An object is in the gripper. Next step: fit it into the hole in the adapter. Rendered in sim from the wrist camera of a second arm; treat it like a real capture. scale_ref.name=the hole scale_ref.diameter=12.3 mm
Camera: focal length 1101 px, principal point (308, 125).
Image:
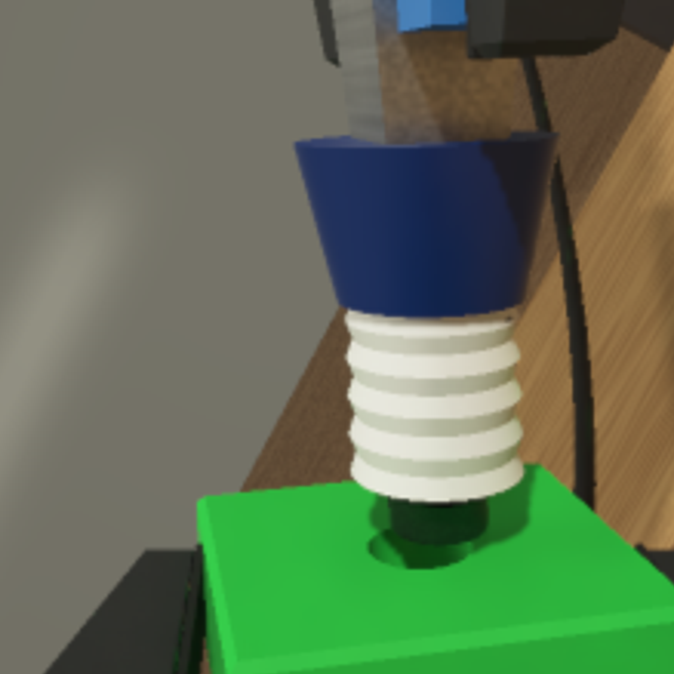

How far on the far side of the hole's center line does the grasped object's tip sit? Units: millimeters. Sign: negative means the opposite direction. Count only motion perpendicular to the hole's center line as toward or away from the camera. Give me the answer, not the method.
0
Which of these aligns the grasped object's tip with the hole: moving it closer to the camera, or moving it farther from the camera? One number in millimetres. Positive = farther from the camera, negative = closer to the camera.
0
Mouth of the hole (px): (419, 546)
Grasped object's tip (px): (438, 525)
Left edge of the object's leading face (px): (391, 525)
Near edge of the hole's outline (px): (419, 569)
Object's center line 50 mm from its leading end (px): (423, 95)
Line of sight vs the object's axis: 67.5°
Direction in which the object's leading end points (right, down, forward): [0.04, 1.00, 0.04]
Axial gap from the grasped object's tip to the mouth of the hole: 3 mm
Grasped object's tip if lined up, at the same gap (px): (418, 524)
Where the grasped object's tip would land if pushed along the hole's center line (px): (439, 546)
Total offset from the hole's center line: 2 mm
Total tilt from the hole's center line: 0.0°
